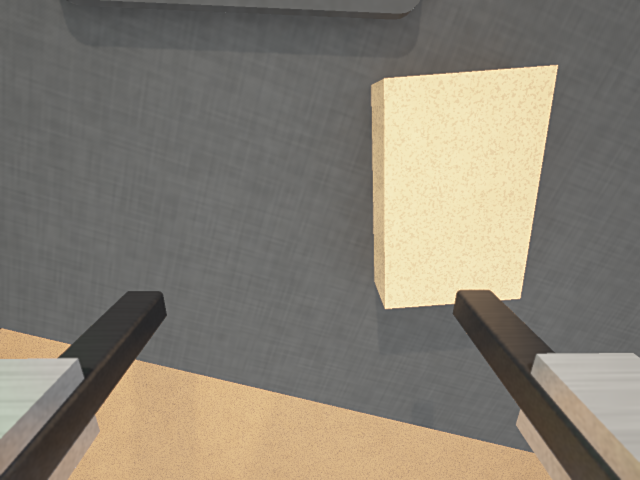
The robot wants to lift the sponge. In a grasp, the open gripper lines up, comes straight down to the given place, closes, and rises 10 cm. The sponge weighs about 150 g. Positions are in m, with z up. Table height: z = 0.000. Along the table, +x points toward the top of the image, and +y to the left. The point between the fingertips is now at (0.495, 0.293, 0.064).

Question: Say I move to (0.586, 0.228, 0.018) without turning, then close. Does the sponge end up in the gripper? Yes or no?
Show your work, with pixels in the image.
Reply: Open fingertips: (344, 33) and (601, 37)
Their height above the table: 0.018 m
Way in: clear.
Between the pads: nothing. They close 0.006 m to the side of it.
Answer: No
